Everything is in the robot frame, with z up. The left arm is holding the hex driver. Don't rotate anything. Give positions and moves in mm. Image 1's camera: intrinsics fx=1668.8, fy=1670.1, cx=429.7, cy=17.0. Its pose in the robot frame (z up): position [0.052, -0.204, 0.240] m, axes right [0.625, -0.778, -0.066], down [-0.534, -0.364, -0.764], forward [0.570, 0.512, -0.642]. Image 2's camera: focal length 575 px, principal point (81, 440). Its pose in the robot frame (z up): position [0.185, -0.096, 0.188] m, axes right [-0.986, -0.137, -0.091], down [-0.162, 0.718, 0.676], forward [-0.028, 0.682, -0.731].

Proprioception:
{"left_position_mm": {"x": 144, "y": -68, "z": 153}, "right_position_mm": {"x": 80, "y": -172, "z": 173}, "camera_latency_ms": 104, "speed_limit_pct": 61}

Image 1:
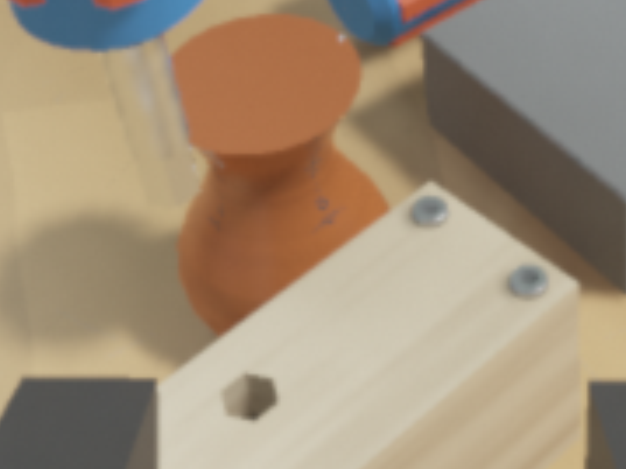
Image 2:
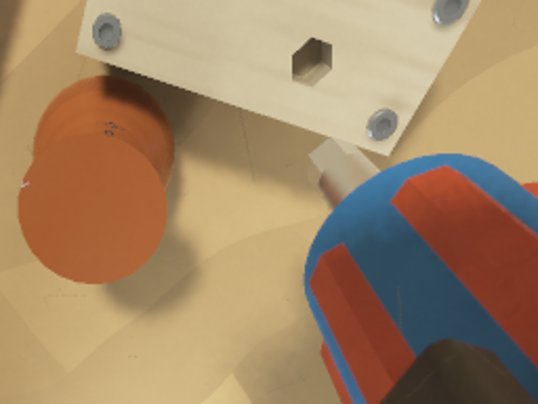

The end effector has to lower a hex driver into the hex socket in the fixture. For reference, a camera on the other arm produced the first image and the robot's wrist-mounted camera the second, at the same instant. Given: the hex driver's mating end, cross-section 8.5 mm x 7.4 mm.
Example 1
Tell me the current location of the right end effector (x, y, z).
{"x": 80, "y": -172, "z": 173}
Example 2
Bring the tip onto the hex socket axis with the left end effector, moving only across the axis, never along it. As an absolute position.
{"x": 143, "y": -76, "z": 153}
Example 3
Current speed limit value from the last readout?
61%
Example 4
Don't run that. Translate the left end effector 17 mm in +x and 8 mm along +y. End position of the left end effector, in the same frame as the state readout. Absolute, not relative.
{"x": 161, "y": -60, "z": 153}
